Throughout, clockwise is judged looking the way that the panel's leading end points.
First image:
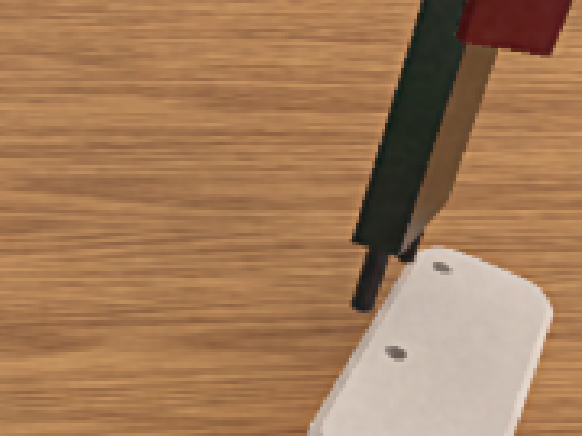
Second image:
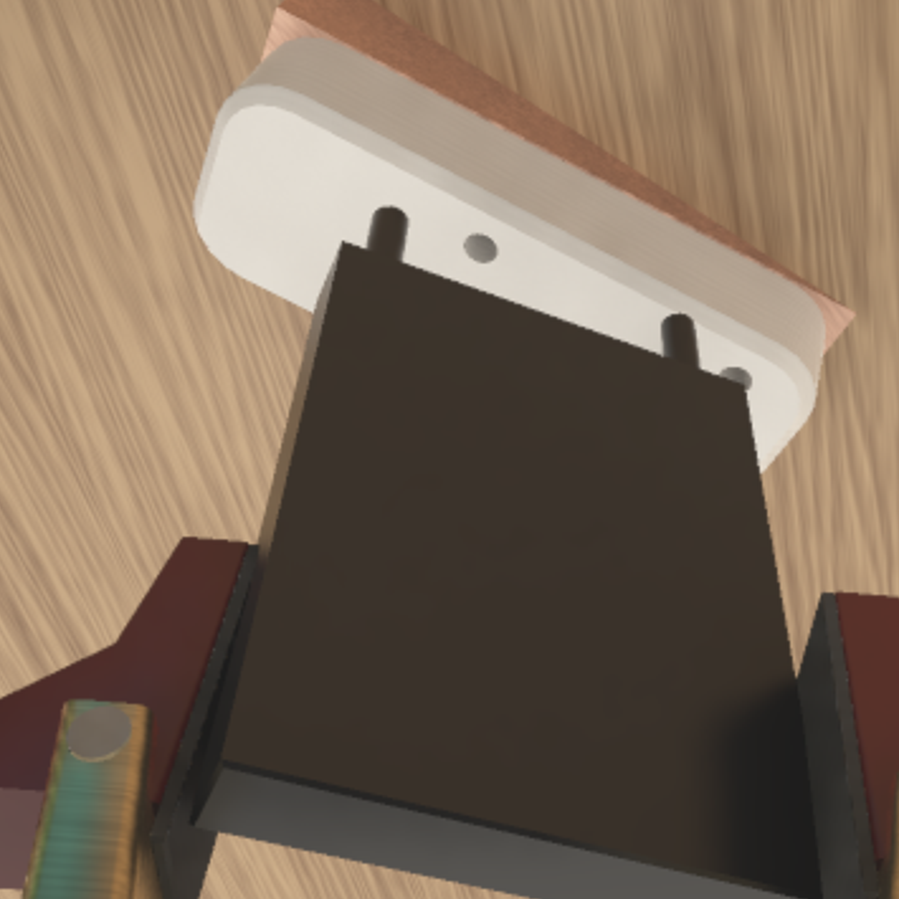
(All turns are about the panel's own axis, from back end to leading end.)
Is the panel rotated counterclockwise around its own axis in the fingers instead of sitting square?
No

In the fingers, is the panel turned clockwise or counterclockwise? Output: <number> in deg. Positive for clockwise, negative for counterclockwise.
20
